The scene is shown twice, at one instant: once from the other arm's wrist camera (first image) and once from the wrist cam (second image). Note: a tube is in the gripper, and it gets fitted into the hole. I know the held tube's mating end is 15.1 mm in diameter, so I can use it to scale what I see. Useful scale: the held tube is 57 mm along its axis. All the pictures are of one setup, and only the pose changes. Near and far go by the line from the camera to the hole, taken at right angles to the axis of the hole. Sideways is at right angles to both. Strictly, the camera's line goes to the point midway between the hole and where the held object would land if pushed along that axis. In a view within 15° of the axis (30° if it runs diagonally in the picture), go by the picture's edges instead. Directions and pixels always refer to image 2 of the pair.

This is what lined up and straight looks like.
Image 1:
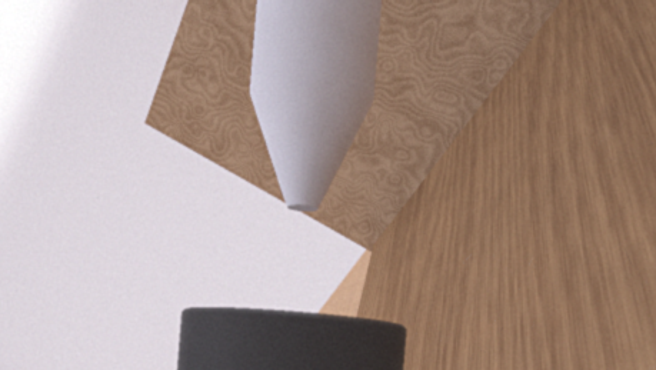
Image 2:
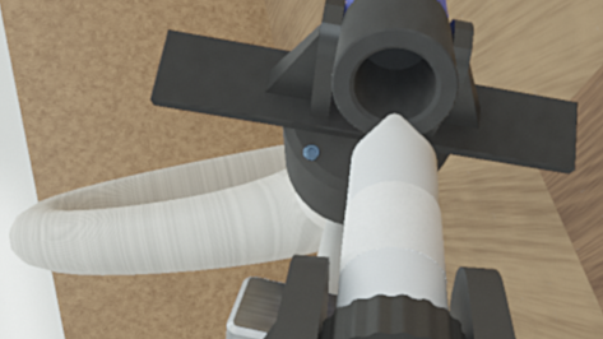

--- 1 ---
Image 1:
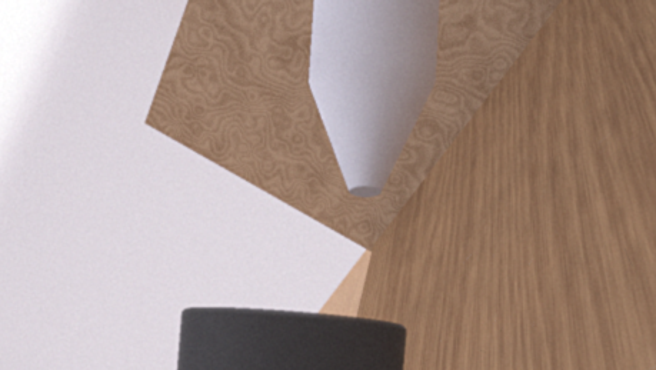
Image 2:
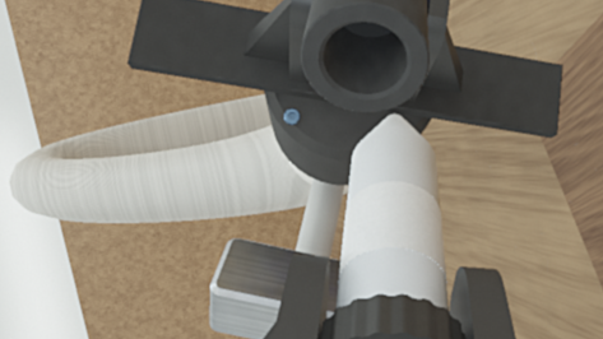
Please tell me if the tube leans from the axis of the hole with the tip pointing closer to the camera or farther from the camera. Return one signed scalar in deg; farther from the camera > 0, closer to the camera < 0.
+5.7
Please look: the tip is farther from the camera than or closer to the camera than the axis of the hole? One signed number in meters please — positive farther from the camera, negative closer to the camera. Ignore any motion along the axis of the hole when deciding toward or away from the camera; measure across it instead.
+0.003
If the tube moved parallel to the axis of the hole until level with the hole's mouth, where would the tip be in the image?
(395, 77)

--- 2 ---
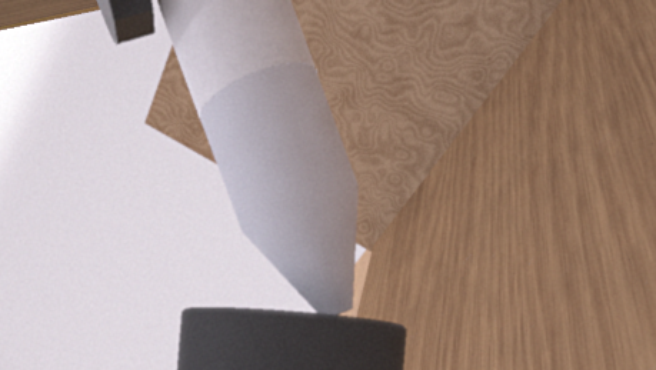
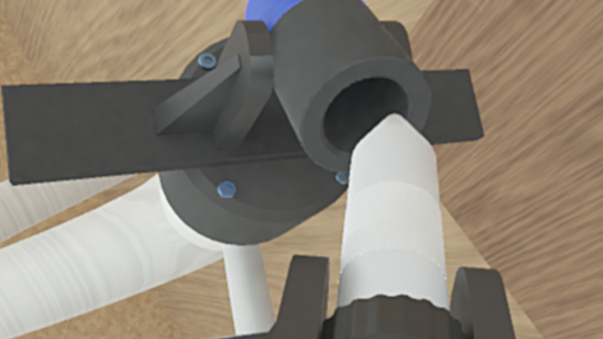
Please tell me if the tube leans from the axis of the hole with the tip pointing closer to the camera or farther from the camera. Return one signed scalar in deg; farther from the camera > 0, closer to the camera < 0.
+16.6
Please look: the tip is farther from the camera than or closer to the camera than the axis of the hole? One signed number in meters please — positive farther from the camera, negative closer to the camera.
+0.004
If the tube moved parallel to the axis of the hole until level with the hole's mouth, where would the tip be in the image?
(392, 119)

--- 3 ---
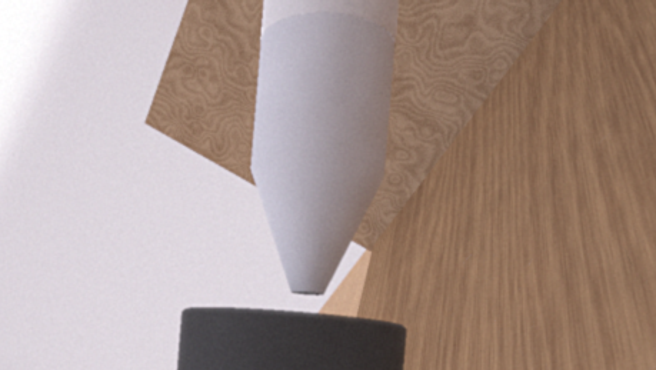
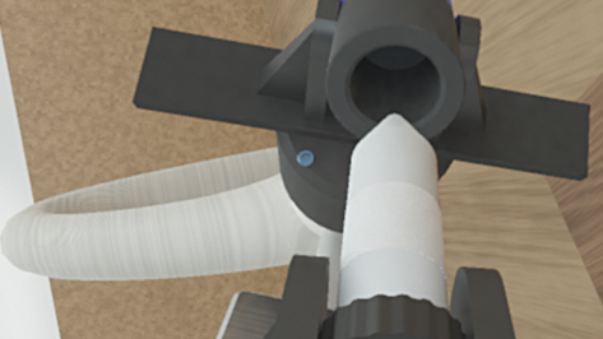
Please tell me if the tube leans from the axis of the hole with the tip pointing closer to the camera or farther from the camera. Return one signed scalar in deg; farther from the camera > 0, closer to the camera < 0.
0.0
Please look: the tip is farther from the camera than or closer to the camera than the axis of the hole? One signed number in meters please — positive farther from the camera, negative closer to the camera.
+0.006
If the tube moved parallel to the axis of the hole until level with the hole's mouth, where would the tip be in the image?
(394, 115)
